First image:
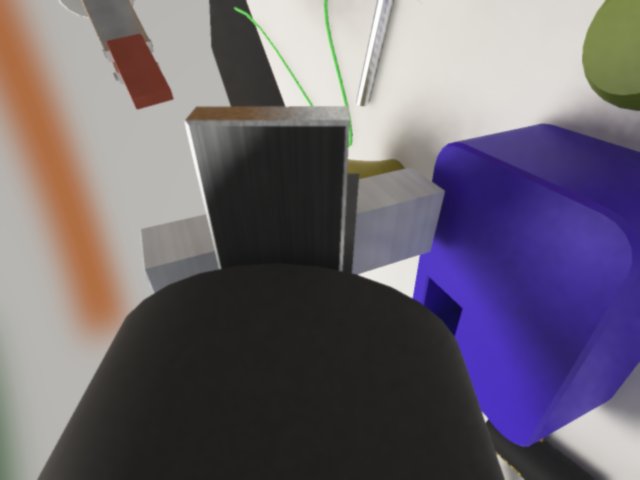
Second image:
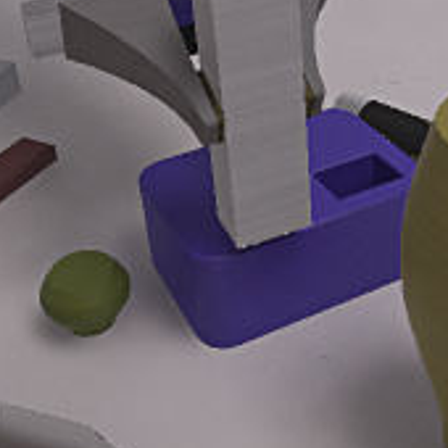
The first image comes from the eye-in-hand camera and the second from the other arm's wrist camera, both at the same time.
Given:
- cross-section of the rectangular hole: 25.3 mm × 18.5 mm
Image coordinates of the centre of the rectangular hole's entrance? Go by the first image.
[438, 316]
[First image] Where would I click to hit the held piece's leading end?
[422, 209]
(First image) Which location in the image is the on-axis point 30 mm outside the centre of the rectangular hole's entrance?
[370, 342]
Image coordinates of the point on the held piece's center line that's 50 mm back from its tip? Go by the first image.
[285, 246]
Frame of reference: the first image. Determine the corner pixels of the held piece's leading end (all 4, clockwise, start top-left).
[413, 169], [444, 191], [430, 249], [403, 224]
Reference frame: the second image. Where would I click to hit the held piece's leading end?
[264, 222]
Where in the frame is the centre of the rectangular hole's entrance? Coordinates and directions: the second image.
[357, 174]
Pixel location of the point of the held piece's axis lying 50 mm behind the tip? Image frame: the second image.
[251, 80]
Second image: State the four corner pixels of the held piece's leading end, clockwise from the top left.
[220, 219], [287, 198], [309, 226], [239, 248]
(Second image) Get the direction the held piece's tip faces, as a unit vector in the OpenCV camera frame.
[0.07, 0.87, 0.48]
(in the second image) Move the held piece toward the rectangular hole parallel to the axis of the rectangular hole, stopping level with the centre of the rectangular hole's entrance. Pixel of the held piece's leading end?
[265, 234]
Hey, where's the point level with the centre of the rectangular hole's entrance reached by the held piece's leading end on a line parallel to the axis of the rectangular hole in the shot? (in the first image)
[432, 206]
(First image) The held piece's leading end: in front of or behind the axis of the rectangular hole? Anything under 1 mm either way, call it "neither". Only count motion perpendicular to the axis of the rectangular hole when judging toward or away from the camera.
in front
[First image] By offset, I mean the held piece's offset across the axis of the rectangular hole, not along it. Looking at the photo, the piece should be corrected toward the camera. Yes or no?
No
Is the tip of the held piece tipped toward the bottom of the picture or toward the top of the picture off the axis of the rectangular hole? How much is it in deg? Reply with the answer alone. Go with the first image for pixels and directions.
0.0°
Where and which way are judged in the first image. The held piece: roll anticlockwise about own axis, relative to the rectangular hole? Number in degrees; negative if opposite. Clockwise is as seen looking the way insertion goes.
-3.3
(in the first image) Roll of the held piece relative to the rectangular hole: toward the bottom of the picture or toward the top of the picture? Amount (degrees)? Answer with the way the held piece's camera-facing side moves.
down, 3.3°
